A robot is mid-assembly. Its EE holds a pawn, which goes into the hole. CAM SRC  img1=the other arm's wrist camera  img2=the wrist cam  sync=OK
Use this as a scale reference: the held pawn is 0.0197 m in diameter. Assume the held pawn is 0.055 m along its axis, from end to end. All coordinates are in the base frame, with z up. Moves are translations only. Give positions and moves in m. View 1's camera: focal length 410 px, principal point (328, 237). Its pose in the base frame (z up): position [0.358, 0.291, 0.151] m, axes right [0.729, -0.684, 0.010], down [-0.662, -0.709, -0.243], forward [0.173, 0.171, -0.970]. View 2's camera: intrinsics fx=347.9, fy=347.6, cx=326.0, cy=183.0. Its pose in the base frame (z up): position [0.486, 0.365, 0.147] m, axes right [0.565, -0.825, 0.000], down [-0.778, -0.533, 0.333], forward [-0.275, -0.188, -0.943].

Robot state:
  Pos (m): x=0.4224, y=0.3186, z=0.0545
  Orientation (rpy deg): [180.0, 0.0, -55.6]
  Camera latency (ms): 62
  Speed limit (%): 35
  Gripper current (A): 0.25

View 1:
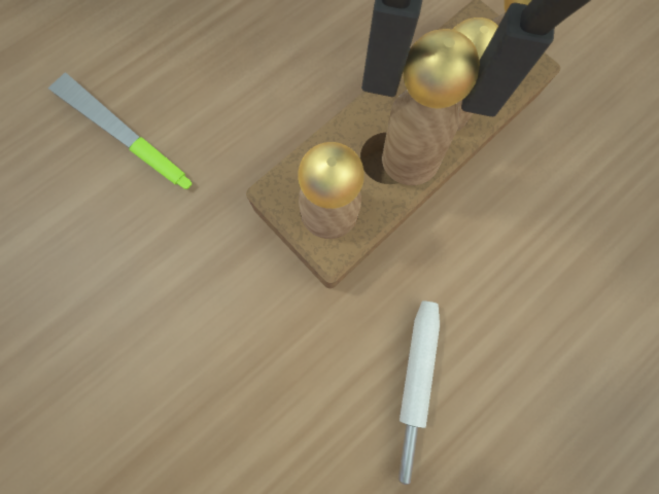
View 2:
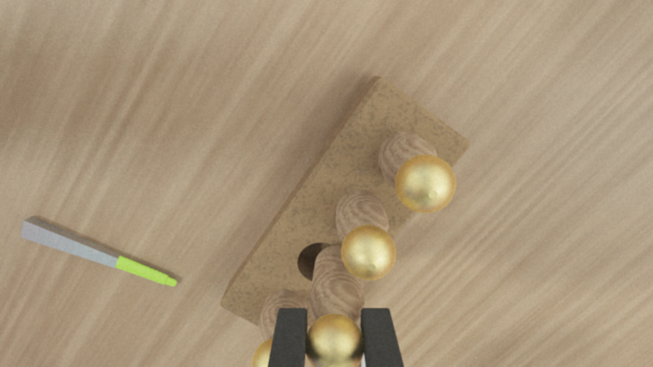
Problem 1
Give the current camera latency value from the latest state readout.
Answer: 62 ms
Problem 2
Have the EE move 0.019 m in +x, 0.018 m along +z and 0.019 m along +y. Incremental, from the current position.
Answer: x=0.0190, y=0.0190, z=0.0180
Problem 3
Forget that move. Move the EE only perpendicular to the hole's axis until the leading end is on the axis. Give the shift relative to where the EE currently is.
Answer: x=-0.0043, y=0.0062, z=0.0000
